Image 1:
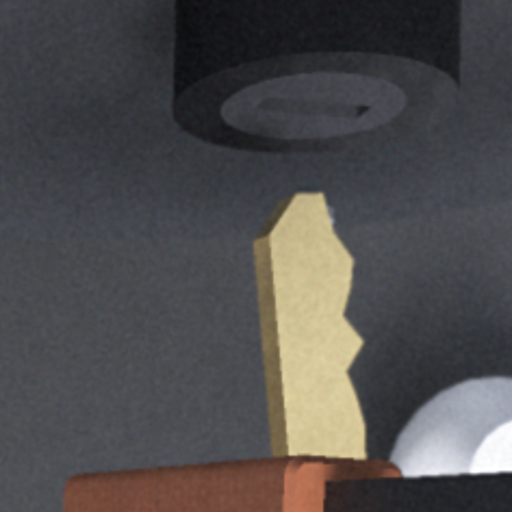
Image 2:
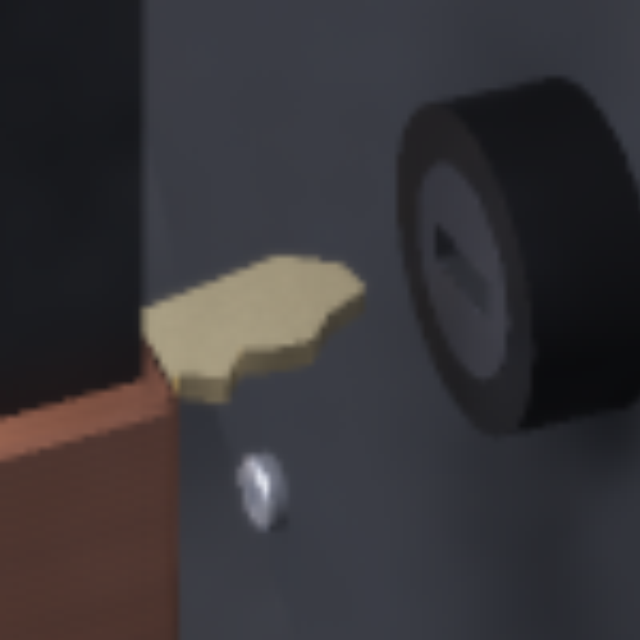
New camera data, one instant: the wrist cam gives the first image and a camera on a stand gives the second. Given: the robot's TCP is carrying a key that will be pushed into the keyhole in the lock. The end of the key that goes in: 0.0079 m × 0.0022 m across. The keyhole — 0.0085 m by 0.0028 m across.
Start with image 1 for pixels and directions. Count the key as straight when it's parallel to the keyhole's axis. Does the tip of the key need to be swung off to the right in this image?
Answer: Yes.

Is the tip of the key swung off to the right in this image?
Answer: No.

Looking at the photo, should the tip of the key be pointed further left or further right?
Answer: It should be pointed further right.

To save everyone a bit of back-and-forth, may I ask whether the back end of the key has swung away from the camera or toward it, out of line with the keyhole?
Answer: Away

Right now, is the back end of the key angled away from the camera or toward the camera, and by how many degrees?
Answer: Away from the camera, 7 degrees

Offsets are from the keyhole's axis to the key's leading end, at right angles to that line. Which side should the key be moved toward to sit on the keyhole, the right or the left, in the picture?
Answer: right
